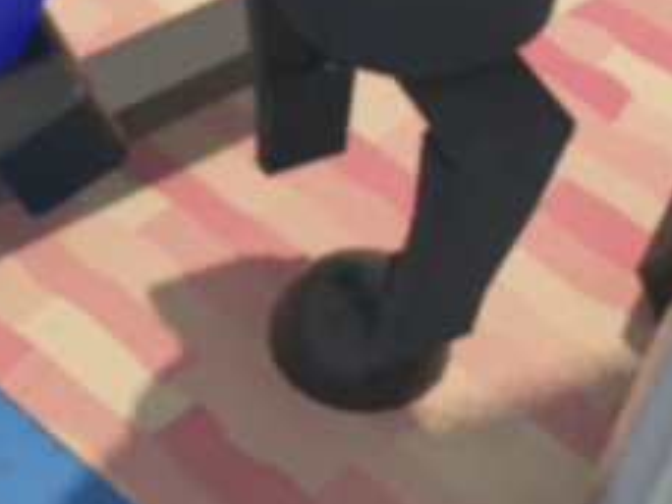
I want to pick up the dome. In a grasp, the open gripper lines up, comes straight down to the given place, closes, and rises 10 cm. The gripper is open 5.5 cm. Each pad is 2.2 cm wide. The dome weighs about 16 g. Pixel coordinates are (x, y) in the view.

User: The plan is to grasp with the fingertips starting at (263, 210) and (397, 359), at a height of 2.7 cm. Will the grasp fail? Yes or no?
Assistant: Yes
